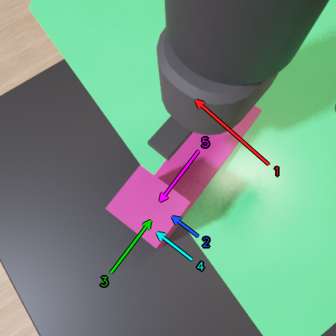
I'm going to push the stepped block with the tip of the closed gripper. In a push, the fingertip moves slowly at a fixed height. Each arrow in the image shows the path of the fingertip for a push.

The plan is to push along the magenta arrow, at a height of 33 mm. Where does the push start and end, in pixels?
From (198, 151) to (160, 200)

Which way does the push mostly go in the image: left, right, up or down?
down

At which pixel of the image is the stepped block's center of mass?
(172, 187)

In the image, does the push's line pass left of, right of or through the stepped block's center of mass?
Through it

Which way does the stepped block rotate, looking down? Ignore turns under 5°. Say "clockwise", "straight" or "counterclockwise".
straight
